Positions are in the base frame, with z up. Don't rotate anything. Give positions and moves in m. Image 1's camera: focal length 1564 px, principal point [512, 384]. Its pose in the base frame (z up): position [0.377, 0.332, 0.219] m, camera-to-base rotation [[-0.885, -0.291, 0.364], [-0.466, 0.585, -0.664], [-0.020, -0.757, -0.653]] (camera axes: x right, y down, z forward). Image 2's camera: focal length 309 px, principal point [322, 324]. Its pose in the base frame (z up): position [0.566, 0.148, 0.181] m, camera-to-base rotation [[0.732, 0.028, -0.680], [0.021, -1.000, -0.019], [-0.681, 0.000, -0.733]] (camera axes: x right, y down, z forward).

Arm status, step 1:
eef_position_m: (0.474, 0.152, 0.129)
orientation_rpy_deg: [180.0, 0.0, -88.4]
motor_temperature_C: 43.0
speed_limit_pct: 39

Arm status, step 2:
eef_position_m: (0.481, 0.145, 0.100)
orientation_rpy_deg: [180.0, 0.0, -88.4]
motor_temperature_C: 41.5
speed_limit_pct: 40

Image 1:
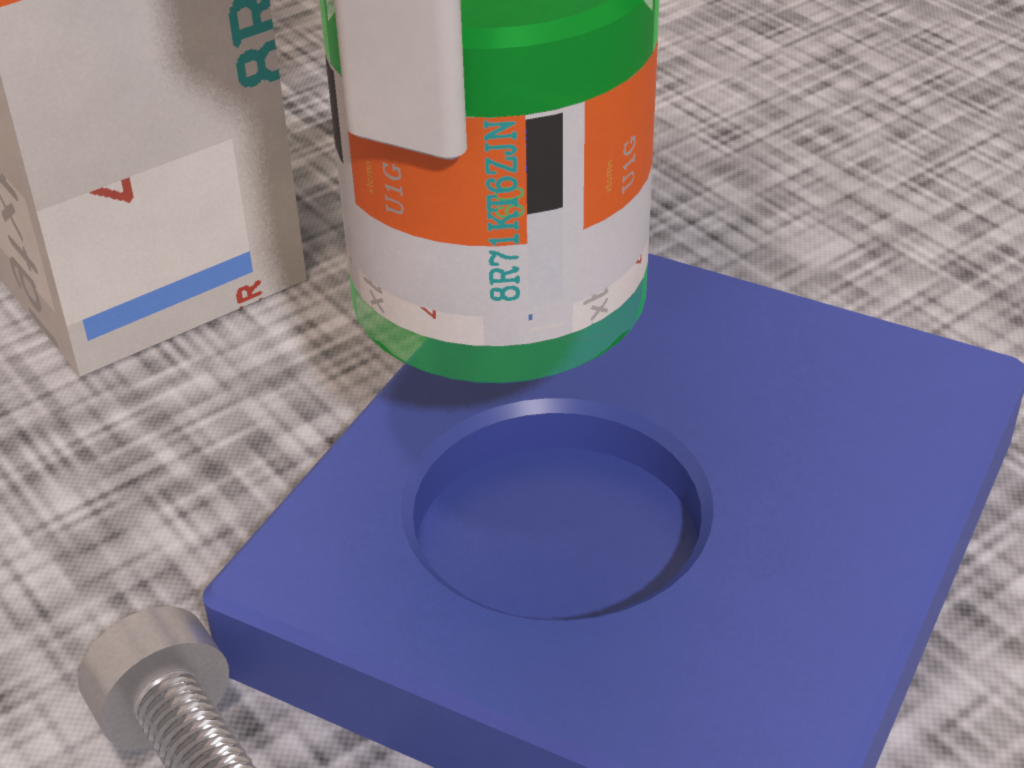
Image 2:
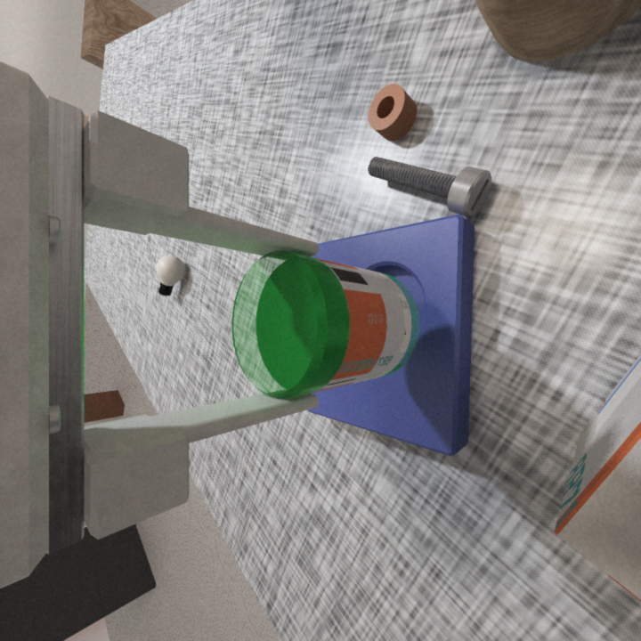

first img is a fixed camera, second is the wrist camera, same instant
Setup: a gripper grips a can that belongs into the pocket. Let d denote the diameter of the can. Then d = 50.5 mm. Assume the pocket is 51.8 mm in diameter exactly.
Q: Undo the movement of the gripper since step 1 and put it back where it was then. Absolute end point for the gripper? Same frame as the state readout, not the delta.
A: (0.474, 0.152, 0.129)
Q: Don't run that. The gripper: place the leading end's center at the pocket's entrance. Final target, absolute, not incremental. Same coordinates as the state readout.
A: (0.465, 0.155, 0.066)
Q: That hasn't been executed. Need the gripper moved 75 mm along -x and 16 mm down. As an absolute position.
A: (0.406, 0.145, 0.084)
